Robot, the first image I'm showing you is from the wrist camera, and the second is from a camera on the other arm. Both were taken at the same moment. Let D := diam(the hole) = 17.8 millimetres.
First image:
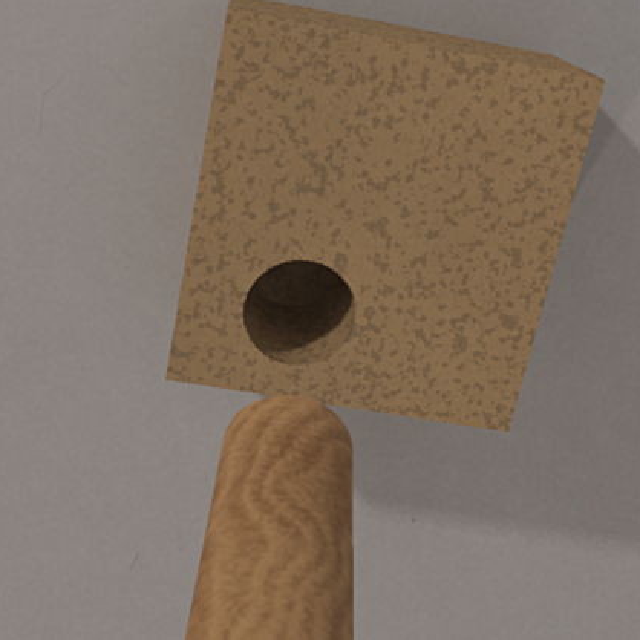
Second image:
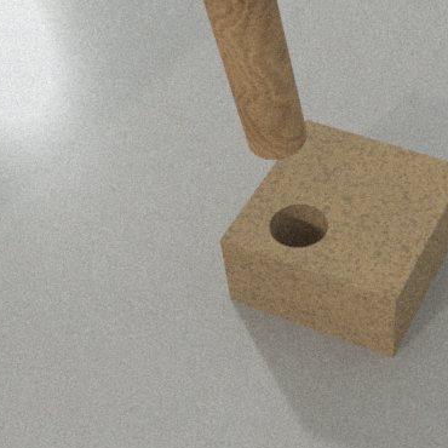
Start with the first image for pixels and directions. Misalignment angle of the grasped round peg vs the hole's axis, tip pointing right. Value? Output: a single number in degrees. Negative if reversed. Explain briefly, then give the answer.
Tip at (287, 450)
20 mm back along its center line: (276, 564)
If it were straight, that would be at (293, 546)
The difference has a component of 17.8 px left
At about 9.55 px/mm, that's 17.8 / 9.55 = 1.9 mm
Its back end leans asin(1.9 / 20) = 5° that way, so its tip points right
Answer: 5
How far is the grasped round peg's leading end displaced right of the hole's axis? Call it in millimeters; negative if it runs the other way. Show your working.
Tip at (287, 450), hole at (299, 313)
Gap along the axis ≈ 36.8 mm
Pushed straight in, it lands at (281, 333)
Its miss has a component of 20.1 px left
Scale that way ≈ 6.36 px/mm
Offset = 20.1 / 6.36 = 3.2 mm
Answer: -3.2
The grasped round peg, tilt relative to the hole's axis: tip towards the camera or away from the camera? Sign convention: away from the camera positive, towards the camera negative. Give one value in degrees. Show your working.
If it were straight, the grasped round peg would be seen about 29° from end-on
It's seen about 36° from end-on
Its back end leans 36 - 29 = 7° away from the camera, so its tip points towards the camera
Answer: -7
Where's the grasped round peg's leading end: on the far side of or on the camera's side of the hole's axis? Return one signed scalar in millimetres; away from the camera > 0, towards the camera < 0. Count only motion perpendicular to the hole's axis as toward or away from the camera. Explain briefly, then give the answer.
The first image: tip at (287, 450), hole at (299, 313)
The second image: tip at (277, 137), hole at (298, 225)
Let g be the gap along the axis, d the offset away from the first image's camera, and s the offset to the right in the first image
s ≈ -3.2 mm
In the first image it looks 16.5 mm out along the axis: 0.38 g + 0.93 d + 0.02 s = 16.5
In the second image it looks 23.8 mm out along the axis: 0.69 g - 0.7 d - 0.18 s = 23.8
Solving: g = 36.6 mm, d = 2.9 mm
Answer: 2.9
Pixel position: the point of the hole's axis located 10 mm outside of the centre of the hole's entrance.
(302, 339)
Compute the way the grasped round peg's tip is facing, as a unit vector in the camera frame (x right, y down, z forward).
[0.04, -0.40, 0.92]
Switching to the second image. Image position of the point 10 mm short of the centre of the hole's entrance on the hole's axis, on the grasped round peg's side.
(296, 202)
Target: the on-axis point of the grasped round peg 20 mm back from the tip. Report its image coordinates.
(262, 81)
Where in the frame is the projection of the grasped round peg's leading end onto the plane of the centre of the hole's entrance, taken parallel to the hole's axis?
(286, 231)
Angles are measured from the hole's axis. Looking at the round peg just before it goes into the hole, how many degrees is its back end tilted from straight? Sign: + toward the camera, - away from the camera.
+5°
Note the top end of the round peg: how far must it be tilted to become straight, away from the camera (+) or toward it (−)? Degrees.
5°
